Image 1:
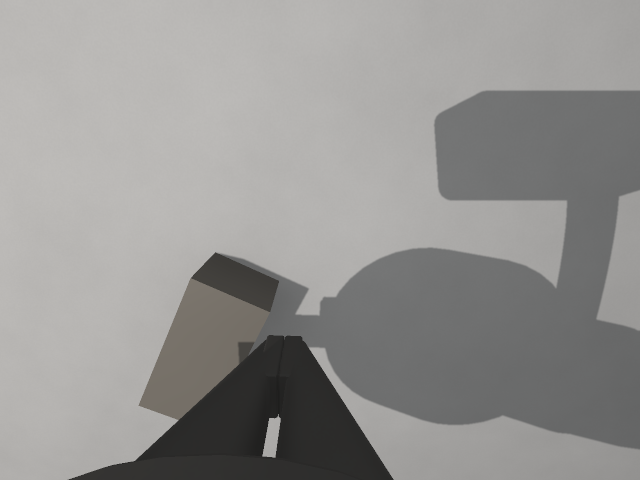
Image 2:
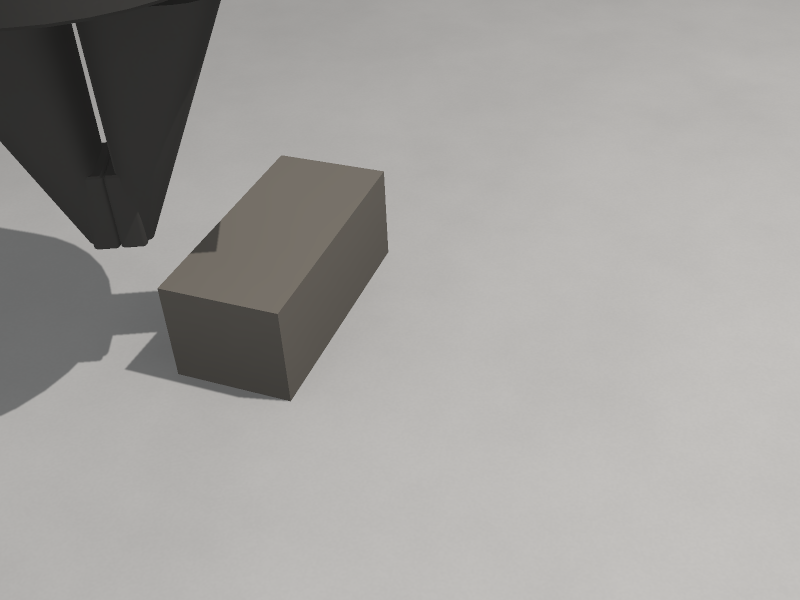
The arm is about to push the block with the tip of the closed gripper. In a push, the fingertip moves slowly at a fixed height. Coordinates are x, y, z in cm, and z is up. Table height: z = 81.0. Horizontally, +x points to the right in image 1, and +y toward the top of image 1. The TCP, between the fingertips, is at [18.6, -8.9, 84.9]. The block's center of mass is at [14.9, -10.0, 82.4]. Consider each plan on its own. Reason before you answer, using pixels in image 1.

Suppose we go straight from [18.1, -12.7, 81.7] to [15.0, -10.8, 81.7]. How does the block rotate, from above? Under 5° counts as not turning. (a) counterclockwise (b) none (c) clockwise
Center of mass: [212, 340]
Path: [283, 375] to [220, 344]
Looking along the push, its line passes 0.6 cm left of the center of mass.
Pushing on the left turns it clockwise.
Answer: c

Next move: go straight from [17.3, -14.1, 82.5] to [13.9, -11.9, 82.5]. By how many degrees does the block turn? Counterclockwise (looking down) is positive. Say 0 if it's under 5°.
Center of mass: [212, 340]
Path: [268, 409] to [194, 375]
Looking along the push, its line passes 2.1 cm left of the center of mass.
Pushing on the left turns it clockwise.
Answer: -38

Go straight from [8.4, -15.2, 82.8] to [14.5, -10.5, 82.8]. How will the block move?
Center of mass: [212, 340]
Path: [89, 432] to [200, 353]
Looking along the push, its line passes 0.1 cm right of the center of mass.
That leaves almost no lever to turn it.
Answer: It slides along with almost no turn.

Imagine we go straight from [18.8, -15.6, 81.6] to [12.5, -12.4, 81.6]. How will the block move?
Center of mass: [212, 340]
Path: [300, 416] to [174, 368]
Looking along the push, its line passes 3.2 cm left of the center of mass.
Pushing on the left turns it clockwise.
Answer: It slides, and turns clockwise by about 50° (seen from above).
